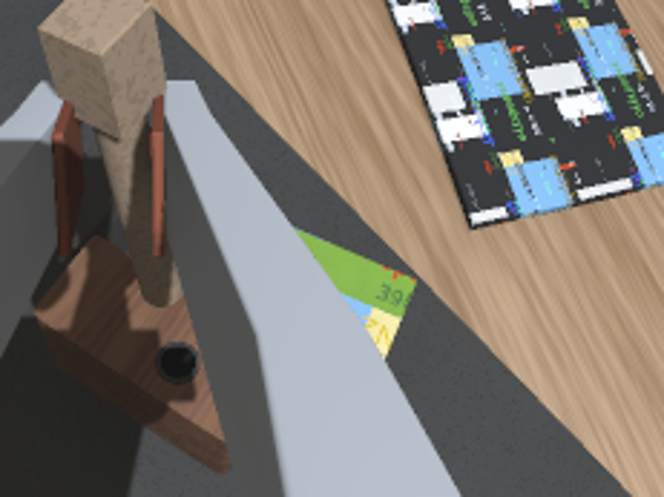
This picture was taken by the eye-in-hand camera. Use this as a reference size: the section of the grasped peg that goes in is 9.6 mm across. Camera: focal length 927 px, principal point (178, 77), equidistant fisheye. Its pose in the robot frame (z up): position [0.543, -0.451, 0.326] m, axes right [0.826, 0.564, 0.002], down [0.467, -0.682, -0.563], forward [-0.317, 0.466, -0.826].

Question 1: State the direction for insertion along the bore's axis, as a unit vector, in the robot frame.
[0.00, 0.00, -1.00]
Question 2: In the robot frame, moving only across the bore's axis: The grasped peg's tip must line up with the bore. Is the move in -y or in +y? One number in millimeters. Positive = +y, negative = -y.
7.0
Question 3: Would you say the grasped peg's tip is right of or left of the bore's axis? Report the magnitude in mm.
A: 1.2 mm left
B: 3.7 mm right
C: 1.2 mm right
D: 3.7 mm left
D
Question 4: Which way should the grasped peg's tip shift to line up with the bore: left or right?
right
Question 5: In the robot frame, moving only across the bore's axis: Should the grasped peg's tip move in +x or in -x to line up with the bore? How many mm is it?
0.4 mm -x
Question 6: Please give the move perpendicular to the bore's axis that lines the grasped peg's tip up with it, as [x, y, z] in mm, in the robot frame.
[-0.4, 7.0, 0.0]
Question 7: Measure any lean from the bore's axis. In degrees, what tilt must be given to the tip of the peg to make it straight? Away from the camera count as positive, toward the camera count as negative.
+9°
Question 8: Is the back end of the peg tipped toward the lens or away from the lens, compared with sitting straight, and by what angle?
Away from the lens, 9°
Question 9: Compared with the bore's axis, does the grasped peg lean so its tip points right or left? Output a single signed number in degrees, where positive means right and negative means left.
6
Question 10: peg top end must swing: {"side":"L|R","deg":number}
{"side":"R","deg":6}
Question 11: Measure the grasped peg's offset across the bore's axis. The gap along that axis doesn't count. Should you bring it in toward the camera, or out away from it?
Out away from it
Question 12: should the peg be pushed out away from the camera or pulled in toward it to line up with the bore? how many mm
pushed out away from the camera, 5.9 mm
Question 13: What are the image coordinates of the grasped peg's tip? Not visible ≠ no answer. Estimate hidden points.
(162, 288)
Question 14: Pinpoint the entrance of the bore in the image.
(178, 361)
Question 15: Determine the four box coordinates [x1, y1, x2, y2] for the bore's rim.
[160, 345, 195, 378]
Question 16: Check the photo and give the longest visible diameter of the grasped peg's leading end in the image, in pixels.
43
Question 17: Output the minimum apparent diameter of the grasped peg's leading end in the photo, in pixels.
37
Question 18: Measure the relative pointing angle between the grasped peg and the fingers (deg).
59
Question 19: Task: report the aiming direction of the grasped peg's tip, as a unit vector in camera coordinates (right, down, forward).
[0.11, 0.67, 0.73]
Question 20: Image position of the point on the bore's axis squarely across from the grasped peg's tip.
(178, 263)
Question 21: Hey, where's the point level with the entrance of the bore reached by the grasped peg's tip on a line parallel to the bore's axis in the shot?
(165, 380)
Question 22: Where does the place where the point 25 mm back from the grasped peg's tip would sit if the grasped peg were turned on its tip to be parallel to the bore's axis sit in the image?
(160, 242)
